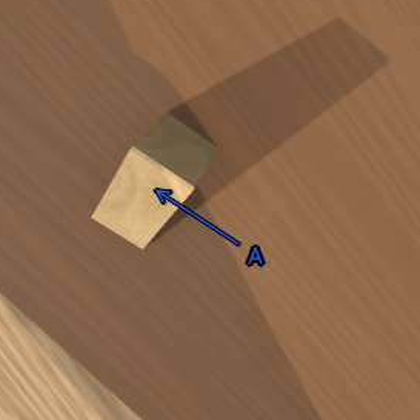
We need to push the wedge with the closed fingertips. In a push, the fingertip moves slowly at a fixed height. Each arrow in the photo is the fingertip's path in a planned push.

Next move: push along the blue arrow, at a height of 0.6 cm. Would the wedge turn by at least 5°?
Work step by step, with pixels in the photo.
The push goes from (238, 244) to (156, 190).
In the photo, it goes mostly left.
The center of mass is at (155, 180). Projected to the push's height, it's at (162, 171).
The push's line passes below the center of mass.
Pushing left, below the center of mass, turns it clockwise.
Answer: Yes
